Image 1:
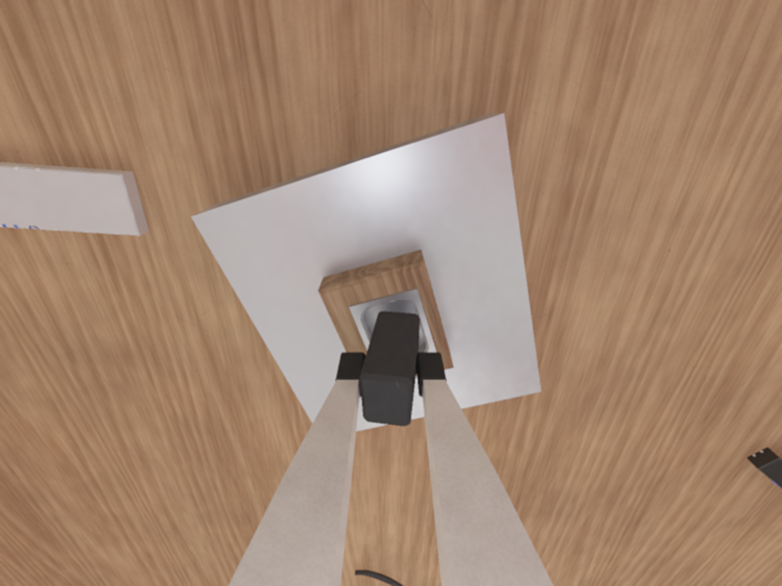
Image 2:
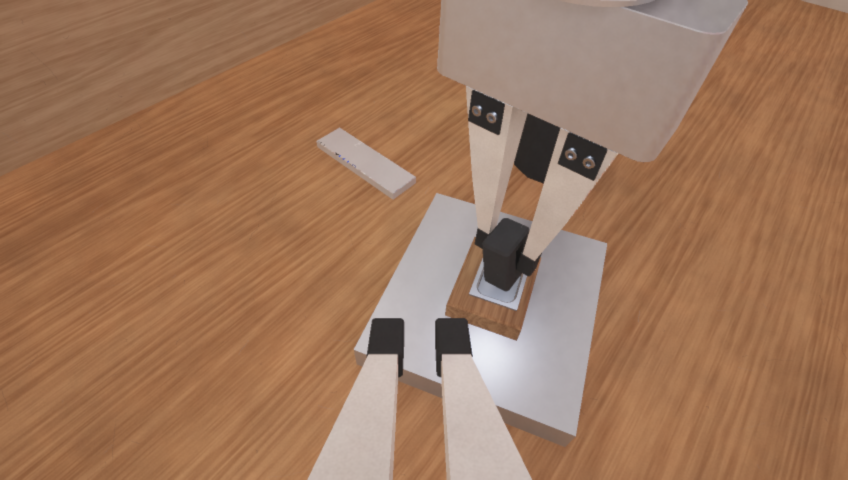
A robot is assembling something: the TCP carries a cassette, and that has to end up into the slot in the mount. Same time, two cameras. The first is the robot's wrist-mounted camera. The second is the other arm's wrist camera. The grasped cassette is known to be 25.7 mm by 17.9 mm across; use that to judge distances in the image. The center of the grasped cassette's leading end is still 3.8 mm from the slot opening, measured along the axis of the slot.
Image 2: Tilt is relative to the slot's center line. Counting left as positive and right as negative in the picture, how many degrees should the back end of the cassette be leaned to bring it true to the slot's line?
-9.5°

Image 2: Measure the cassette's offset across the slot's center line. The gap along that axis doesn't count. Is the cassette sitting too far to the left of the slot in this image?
No

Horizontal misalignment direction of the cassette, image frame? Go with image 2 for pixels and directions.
right

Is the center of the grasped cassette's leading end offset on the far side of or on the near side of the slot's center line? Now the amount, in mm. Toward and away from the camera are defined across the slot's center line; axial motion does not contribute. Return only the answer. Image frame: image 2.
2.0 mm to the far side

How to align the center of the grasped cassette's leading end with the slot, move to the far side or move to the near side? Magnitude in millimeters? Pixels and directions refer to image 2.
2.0 mm to the near side

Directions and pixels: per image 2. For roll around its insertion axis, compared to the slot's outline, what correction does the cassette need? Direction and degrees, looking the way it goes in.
Counterclockwise 17.0°

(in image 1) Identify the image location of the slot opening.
(395, 333)

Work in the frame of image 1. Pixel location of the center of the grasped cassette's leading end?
(398, 333)

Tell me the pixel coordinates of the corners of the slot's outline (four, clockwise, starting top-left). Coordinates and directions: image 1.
(359, 311), (411, 298), (429, 354), (381, 365)

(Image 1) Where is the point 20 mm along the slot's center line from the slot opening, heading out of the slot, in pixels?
(396, 362)

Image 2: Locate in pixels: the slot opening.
(500, 278)

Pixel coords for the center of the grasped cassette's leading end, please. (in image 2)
(505, 273)

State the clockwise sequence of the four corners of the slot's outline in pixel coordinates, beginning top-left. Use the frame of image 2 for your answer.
(489, 254), (524, 265), (512, 303), (476, 291)

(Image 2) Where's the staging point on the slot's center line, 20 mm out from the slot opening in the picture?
(506, 259)

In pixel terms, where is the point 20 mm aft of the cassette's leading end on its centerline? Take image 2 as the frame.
(505, 253)

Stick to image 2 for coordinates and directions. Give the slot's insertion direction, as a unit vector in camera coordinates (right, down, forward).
[-0.03, 0.64, 0.77]

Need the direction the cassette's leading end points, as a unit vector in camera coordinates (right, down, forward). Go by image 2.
[0.15, 0.64, 0.76]

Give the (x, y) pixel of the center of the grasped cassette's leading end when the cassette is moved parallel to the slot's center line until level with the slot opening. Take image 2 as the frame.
(504, 276)

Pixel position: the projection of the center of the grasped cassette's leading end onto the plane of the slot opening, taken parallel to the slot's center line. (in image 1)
(398, 328)

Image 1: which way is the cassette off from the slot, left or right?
right
